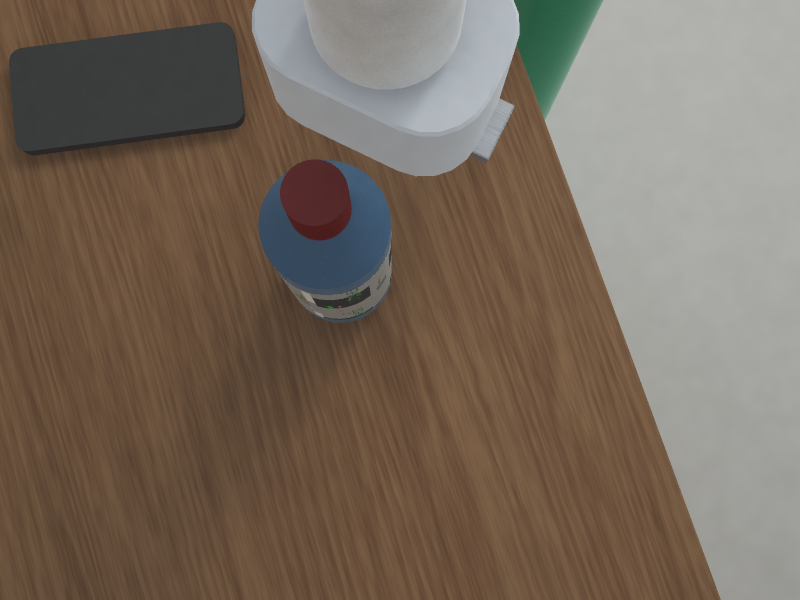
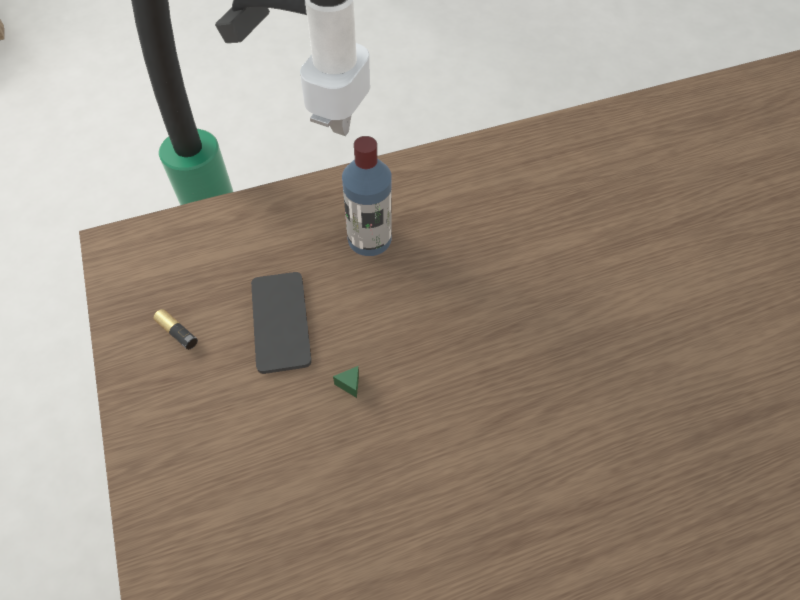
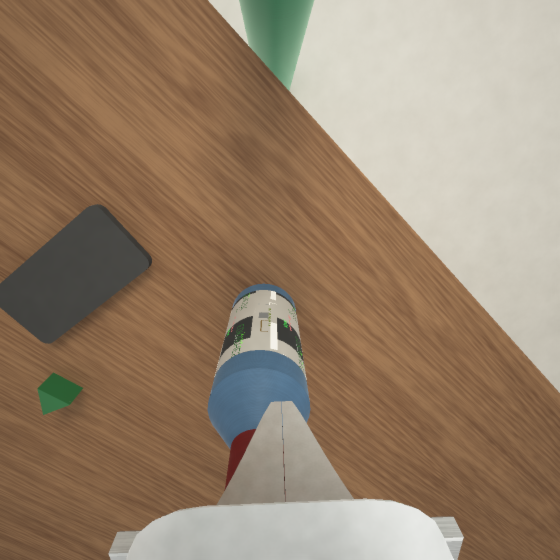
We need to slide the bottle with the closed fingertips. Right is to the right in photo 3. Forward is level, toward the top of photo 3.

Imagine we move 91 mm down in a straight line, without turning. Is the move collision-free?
No.
